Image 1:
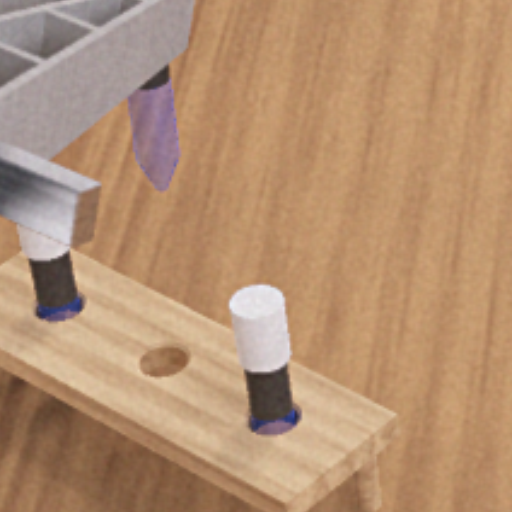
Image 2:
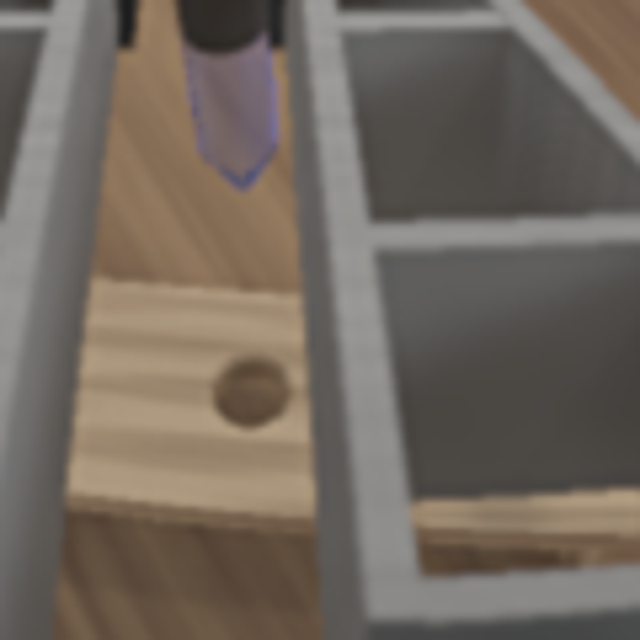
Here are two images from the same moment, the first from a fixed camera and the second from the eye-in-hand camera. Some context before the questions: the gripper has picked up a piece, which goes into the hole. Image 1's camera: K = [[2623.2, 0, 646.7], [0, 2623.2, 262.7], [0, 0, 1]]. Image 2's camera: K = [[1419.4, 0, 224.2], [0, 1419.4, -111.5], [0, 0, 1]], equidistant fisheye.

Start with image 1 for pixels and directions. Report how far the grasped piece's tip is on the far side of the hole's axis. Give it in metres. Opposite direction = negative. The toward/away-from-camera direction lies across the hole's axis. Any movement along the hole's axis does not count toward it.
+0.0015
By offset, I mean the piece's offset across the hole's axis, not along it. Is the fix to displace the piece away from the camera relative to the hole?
No
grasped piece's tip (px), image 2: (243, 183)
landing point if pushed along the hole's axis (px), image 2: (272, 359)
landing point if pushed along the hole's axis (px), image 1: (188, 350)
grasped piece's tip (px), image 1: (161, 188)
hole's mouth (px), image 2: (250, 392)
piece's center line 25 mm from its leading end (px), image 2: (224, 31)
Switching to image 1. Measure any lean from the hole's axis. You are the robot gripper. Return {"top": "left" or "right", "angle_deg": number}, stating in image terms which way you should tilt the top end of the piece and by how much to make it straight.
{"top": "left", "angle_deg": 2}
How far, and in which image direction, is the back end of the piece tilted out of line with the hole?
2° to the right
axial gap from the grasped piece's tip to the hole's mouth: 0.0419 m
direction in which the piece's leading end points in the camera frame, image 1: [0.00, 0.81, 0.59]
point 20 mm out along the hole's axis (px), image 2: (235, 319)
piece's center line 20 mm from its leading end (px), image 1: (151, 104)
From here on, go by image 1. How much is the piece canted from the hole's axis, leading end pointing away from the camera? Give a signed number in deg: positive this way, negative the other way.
-1
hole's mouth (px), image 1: (163, 359)
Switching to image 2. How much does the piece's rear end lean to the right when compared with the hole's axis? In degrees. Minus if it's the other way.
+1
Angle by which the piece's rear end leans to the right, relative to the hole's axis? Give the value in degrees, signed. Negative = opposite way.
+1
